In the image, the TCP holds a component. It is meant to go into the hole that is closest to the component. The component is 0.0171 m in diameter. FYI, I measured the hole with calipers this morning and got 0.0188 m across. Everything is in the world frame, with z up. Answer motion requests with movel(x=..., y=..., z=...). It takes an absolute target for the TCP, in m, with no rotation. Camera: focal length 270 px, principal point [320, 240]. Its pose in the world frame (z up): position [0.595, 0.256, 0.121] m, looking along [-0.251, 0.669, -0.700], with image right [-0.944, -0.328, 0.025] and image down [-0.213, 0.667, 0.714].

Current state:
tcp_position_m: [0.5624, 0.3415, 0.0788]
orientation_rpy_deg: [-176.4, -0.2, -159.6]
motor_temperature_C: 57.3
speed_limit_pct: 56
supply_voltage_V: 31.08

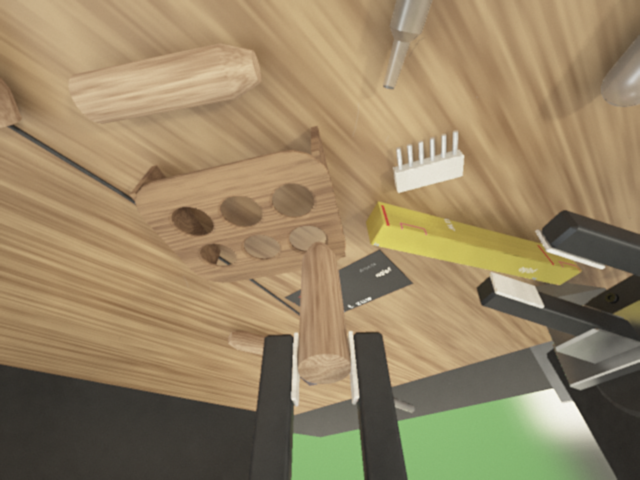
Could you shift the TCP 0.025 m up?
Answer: movel(x=0.5624, y=0.3415, z=0.1038)
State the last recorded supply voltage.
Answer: 31.08 V
